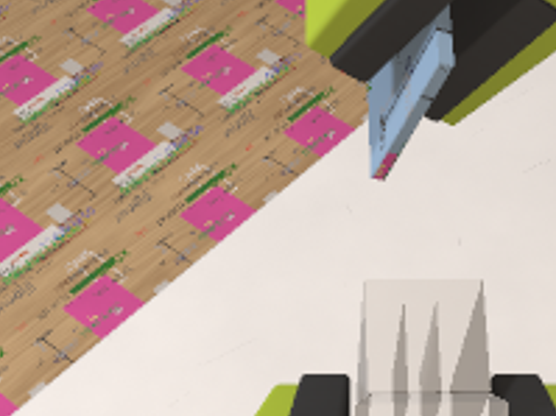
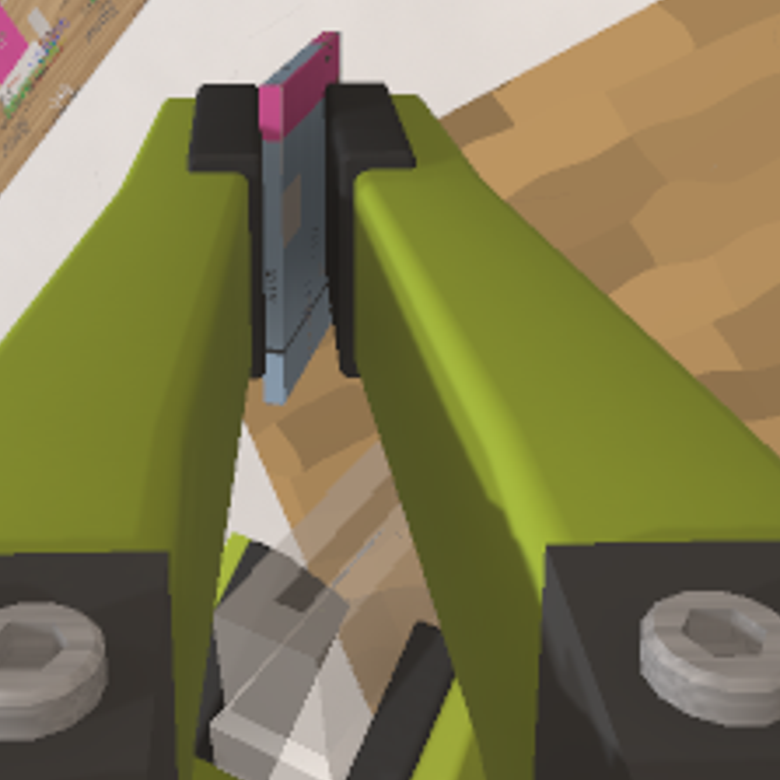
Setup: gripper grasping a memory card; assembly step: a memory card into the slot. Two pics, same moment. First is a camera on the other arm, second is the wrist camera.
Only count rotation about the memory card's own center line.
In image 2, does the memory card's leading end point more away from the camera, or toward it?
Away
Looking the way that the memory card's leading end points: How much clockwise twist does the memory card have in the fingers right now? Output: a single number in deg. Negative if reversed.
17.0
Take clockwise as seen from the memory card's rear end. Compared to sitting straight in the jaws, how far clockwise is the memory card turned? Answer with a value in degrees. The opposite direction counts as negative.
17.0
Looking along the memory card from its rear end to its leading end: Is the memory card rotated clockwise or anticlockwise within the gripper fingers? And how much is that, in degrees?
17.0° clockwise
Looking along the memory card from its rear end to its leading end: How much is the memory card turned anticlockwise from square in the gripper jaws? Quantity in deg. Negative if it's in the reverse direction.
-17.0
